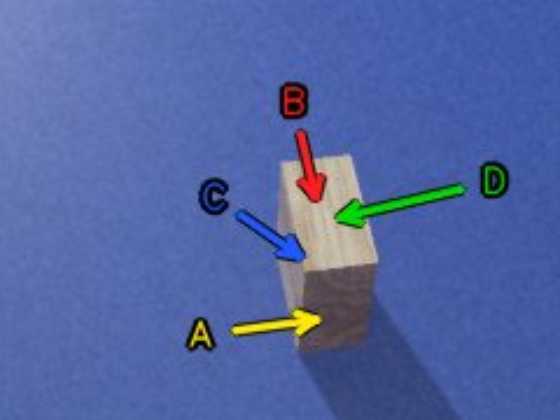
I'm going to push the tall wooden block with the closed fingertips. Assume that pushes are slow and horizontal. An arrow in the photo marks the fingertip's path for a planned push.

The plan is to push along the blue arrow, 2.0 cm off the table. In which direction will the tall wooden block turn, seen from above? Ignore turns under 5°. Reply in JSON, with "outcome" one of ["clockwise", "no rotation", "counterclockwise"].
{"outcome": "clockwise"}
